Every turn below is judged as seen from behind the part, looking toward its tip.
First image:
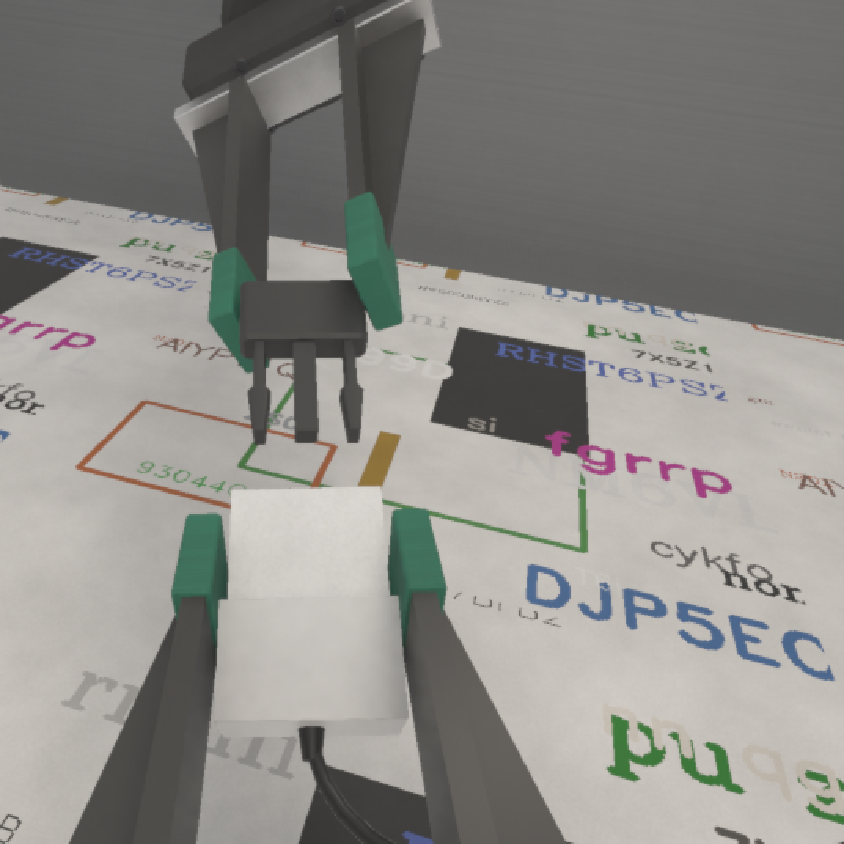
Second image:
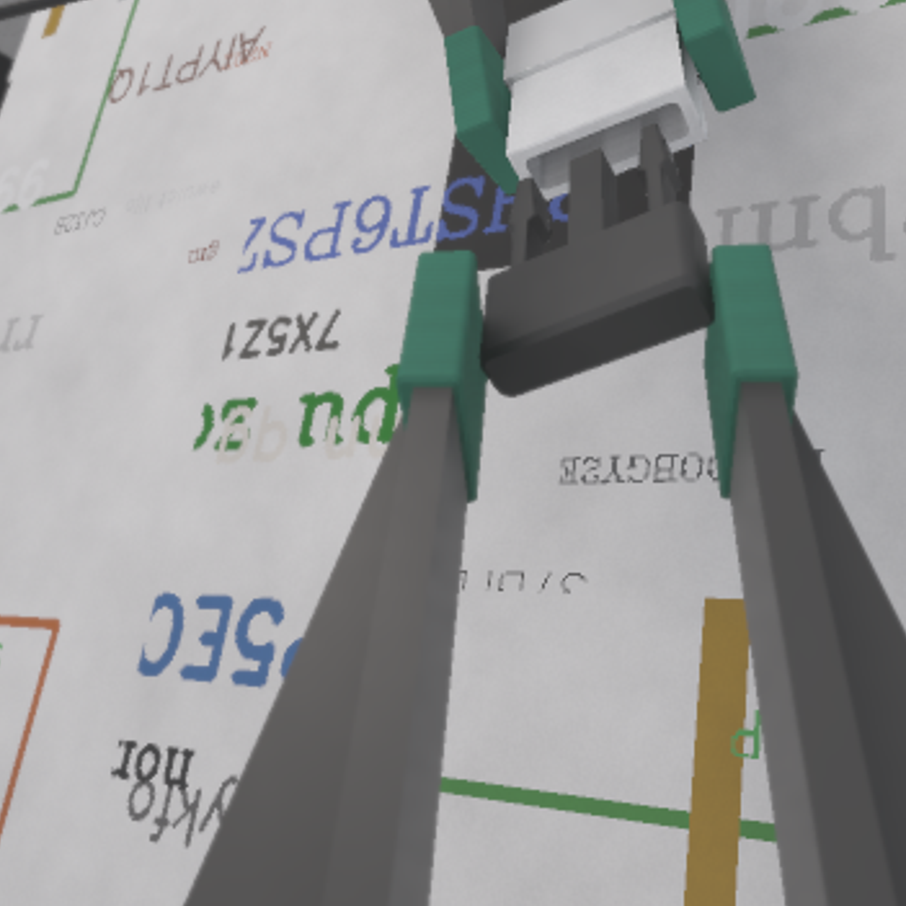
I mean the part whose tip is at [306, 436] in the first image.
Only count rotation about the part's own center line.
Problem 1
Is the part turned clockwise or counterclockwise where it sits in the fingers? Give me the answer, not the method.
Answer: Counterclockwise
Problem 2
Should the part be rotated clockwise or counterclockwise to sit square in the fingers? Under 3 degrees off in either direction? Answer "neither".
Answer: Clockwise
